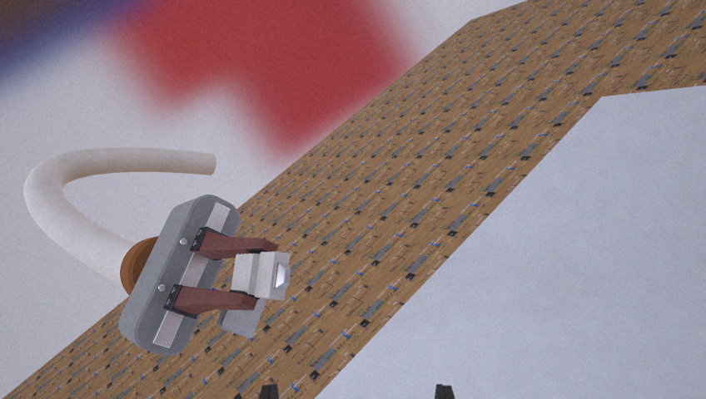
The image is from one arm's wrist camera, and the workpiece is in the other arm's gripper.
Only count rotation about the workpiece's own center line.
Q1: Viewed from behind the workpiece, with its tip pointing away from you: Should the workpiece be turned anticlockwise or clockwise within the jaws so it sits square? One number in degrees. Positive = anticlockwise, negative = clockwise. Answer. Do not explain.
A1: 15

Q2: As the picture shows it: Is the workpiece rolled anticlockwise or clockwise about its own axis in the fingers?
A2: Anticlockwise
